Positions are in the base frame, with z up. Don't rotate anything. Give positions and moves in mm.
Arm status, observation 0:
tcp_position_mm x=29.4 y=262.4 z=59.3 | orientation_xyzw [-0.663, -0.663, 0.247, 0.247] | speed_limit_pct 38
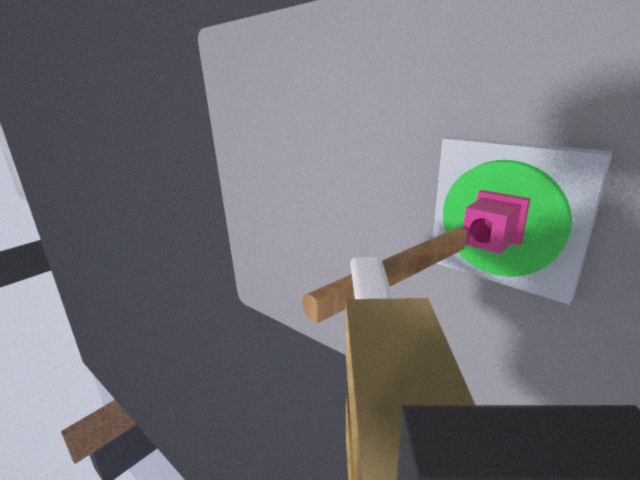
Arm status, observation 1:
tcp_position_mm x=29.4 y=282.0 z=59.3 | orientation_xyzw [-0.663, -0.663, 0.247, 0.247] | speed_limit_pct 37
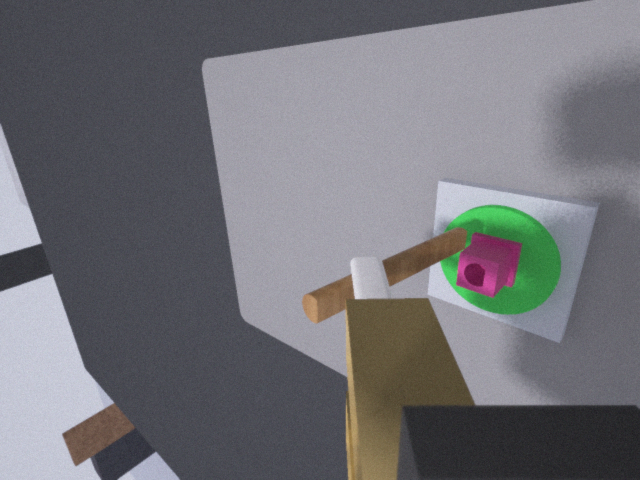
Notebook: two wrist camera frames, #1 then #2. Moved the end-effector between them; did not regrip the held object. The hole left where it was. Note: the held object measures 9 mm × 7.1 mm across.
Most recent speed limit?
37%
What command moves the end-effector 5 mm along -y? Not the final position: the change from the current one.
x=0.0 y=-5.0 z=0.0
